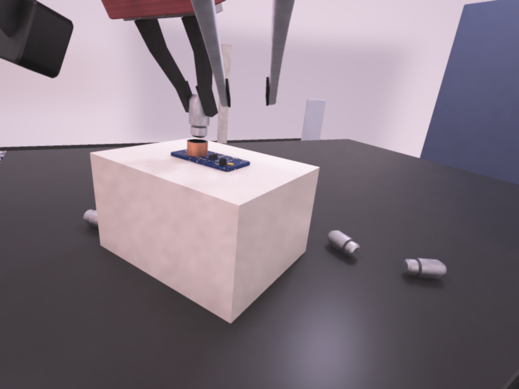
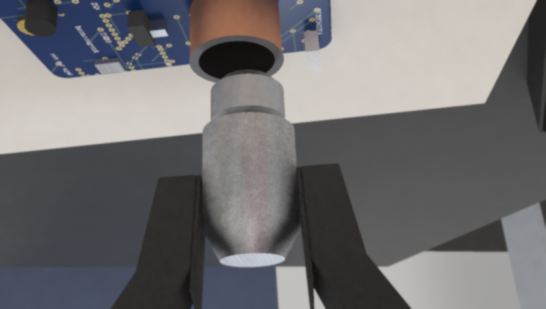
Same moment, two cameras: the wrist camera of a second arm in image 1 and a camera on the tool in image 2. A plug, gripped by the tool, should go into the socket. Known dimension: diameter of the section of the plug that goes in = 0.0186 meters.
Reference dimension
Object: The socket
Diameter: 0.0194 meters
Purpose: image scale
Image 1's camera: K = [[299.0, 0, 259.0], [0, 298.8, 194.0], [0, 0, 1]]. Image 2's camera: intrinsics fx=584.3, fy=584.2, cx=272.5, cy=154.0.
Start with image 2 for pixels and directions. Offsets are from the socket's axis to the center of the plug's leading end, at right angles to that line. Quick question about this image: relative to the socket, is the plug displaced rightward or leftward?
It's displaced rightward.
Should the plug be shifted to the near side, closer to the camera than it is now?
Yes
